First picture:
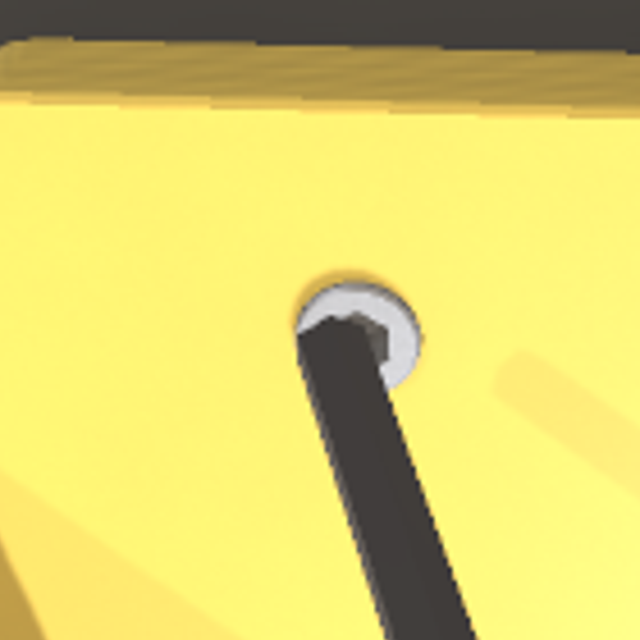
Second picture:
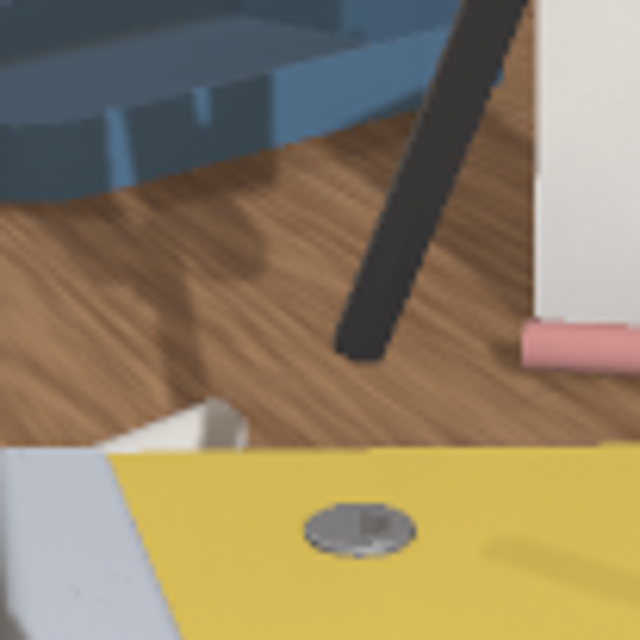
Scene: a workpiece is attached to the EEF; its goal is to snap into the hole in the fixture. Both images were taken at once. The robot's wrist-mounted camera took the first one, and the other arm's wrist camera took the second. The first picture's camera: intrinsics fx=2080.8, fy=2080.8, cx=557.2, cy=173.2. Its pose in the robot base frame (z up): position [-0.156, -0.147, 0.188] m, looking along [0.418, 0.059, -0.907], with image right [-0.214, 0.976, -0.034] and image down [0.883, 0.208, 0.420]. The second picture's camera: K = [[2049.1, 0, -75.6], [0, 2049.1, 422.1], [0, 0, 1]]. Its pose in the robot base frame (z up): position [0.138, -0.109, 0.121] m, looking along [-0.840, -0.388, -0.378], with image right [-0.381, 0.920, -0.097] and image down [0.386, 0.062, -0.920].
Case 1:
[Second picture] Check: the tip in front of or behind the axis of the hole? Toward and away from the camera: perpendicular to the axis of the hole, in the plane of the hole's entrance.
Behind
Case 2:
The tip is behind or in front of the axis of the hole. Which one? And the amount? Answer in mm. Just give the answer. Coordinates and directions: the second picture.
Behind, 9 mm
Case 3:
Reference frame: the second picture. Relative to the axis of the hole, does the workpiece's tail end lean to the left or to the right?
Right
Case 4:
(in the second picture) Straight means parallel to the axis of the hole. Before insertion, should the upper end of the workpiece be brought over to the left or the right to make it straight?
left
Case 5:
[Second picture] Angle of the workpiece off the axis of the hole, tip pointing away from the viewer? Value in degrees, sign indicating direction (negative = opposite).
11
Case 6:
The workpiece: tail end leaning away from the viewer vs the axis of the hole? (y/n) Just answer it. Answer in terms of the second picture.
No
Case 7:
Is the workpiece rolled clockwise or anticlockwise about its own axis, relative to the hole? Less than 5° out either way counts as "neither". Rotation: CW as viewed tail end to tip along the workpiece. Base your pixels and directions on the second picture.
neither
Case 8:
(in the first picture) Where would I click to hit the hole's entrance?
(357, 343)
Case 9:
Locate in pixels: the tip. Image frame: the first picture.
(329, 342)
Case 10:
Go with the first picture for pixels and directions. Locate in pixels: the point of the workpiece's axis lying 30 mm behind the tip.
(419, 605)
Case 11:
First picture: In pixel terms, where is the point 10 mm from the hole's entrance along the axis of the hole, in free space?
(342, 400)
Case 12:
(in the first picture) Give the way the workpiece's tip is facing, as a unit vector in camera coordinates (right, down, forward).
[-0.30, -0.56, 0.78]
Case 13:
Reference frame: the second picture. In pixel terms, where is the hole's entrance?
(359, 523)
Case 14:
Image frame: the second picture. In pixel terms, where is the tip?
(356, 350)
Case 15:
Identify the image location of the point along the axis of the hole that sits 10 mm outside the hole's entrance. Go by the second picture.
(357, 437)
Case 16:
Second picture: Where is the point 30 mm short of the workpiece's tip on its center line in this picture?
(453, 105)
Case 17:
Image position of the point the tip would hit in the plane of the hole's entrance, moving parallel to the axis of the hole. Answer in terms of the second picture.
(358, 487)
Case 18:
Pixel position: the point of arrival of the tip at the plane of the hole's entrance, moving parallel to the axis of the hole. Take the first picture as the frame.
(354, 252)
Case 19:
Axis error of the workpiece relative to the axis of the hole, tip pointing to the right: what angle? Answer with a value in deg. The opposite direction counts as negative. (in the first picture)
-21
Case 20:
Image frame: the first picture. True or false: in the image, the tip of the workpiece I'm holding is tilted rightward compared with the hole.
False
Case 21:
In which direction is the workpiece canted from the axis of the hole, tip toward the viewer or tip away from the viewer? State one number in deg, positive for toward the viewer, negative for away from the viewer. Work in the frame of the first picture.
6
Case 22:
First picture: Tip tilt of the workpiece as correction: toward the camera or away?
As correction, the tip should be tilted 6° away from the camera.
